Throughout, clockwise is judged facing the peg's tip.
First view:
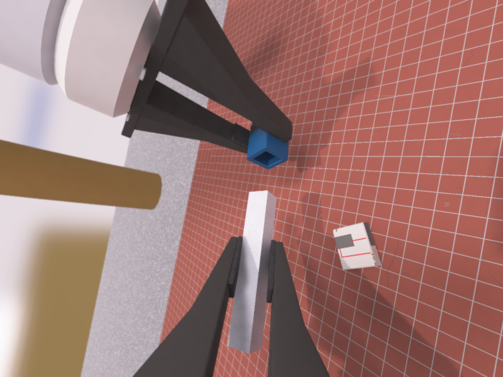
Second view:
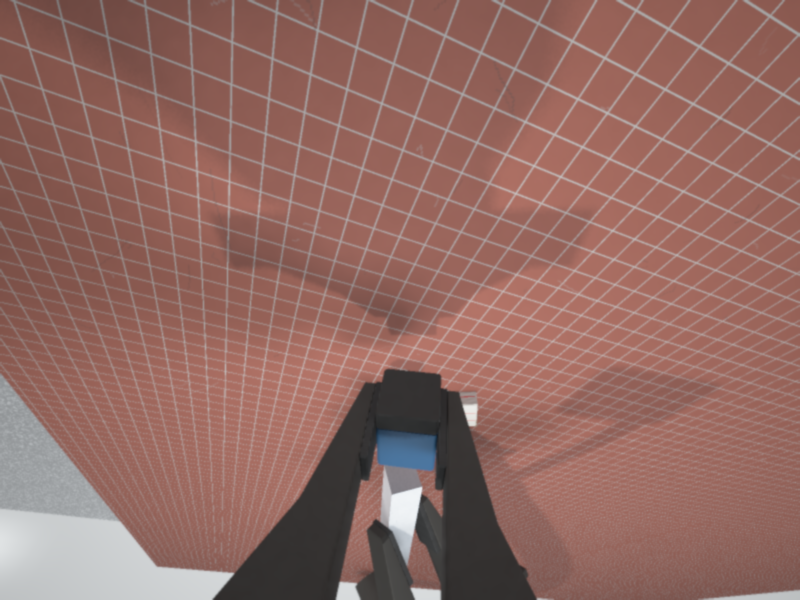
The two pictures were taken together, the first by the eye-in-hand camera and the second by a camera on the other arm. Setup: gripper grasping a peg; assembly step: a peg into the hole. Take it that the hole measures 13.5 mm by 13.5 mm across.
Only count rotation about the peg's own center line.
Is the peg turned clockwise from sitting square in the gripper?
Yes
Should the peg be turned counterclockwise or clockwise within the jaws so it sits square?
Counterclockwise
